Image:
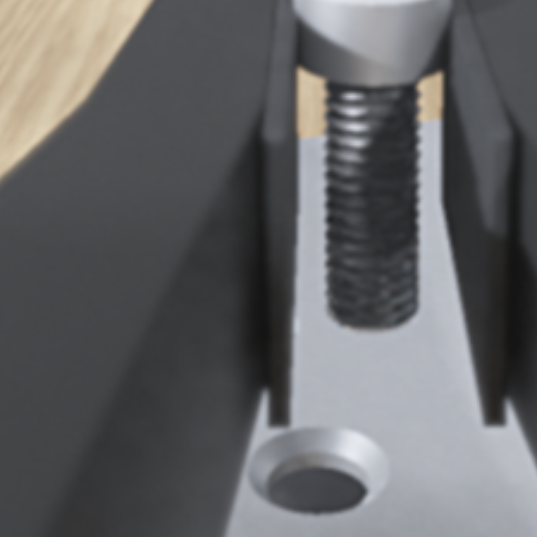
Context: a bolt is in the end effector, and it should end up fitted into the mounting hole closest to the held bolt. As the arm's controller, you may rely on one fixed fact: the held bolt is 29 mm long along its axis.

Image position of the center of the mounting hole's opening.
(318, 468)
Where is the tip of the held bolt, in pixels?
(372, 311)
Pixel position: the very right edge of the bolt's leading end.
(418, 311)
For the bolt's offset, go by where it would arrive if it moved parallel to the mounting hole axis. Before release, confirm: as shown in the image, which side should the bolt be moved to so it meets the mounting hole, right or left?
Left
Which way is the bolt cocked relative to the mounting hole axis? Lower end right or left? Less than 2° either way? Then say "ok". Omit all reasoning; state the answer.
ok
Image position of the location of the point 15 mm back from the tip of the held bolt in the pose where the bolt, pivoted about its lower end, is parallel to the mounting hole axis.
(372, 138)
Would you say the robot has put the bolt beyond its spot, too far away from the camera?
Yes
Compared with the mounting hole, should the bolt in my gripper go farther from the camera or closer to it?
It should go closer to the camera.
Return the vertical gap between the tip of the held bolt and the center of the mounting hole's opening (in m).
0.011 m
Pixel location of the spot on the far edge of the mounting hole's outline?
(319, 437)
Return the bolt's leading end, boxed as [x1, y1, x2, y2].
[326, 288, 418, 335]
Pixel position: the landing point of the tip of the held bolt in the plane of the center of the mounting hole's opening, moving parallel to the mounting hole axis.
(372, 435)
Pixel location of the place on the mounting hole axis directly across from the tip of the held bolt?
(317, 340)
